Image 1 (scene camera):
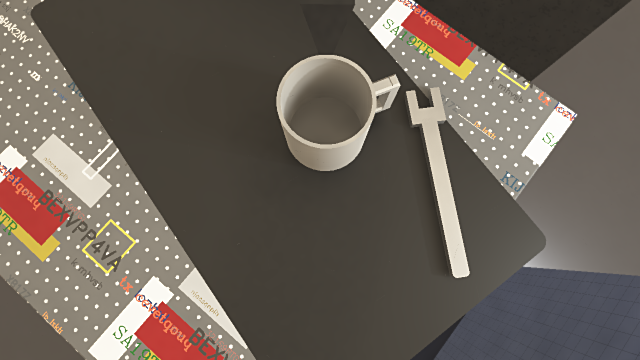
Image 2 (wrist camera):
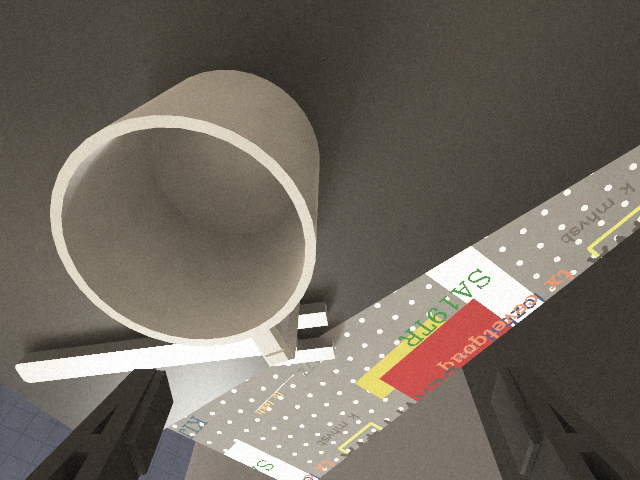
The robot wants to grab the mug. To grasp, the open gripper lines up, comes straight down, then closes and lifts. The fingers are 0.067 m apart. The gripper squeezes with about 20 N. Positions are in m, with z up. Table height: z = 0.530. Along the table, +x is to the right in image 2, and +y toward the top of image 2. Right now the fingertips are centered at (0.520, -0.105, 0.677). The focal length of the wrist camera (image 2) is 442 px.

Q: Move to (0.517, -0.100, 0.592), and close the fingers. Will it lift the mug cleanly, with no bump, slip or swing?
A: Yes.
